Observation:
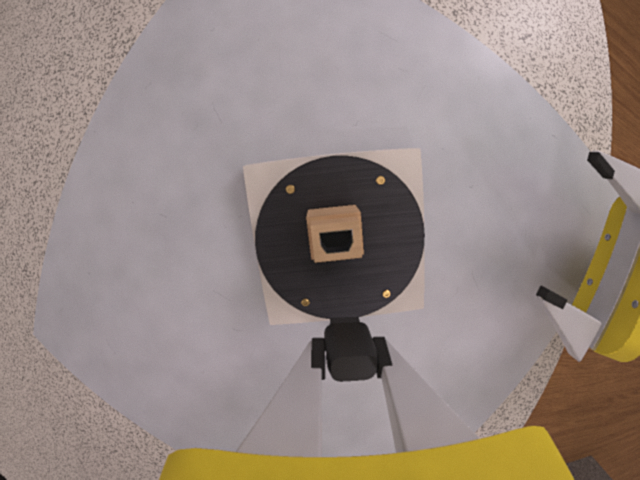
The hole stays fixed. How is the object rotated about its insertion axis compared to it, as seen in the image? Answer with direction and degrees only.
clockwise 6 degrees

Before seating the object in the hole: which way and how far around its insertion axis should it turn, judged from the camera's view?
counterclockwise 6°

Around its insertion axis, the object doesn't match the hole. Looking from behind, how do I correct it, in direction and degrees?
Counter-clockwise by 6°

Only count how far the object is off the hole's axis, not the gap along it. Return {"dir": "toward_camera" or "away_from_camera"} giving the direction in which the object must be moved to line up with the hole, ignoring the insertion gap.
{"dir": "toward_camera"}

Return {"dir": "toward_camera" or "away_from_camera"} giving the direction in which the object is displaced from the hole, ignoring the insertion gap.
{"dir": "away_from_camera"}

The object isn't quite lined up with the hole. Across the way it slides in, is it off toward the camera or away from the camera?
away

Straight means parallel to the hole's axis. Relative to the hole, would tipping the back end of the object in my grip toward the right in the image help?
No
